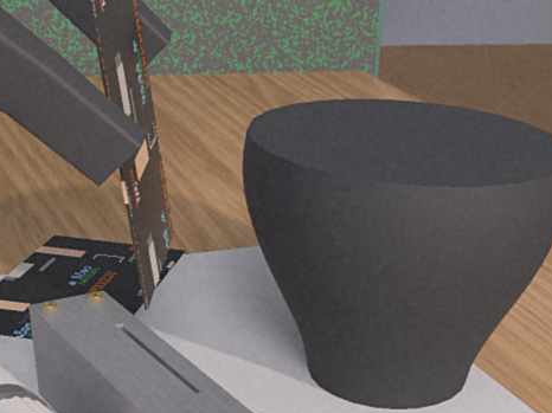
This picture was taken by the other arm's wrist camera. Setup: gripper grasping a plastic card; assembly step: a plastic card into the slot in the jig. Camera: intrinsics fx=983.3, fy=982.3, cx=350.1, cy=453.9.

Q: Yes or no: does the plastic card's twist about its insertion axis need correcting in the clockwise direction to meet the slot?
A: No

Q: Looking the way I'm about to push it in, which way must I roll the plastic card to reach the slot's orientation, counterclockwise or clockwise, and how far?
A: Counterclockwise, 36°.

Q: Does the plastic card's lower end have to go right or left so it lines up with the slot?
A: left

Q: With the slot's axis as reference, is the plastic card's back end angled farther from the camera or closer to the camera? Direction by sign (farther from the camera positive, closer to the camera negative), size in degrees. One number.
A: -3

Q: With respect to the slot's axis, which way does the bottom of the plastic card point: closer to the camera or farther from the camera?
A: farther

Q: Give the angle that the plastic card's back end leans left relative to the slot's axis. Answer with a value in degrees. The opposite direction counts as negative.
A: 7

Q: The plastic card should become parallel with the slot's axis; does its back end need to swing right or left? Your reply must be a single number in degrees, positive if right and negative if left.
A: 7

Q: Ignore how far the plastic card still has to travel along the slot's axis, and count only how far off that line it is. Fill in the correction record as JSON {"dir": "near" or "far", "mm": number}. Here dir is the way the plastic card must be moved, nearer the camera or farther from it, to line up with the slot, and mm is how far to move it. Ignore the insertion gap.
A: {"dir": "near", "mm": 1.8}

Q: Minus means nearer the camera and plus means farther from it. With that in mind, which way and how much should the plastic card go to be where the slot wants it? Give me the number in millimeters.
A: -1.8 mm

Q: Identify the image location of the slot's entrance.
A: (157,356)

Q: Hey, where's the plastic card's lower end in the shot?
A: (160,269)

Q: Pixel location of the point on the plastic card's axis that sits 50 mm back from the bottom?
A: (132,108)

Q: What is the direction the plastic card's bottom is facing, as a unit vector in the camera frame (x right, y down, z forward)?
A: [0.04, 0.81, 0.59]

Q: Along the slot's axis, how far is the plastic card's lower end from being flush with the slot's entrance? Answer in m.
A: 0.0294 m

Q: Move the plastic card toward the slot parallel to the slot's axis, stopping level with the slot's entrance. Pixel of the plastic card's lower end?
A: (163,353)

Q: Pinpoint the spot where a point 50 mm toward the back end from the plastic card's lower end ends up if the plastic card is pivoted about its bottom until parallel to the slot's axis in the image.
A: (154,105)

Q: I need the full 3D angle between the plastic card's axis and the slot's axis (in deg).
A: 8 degrees
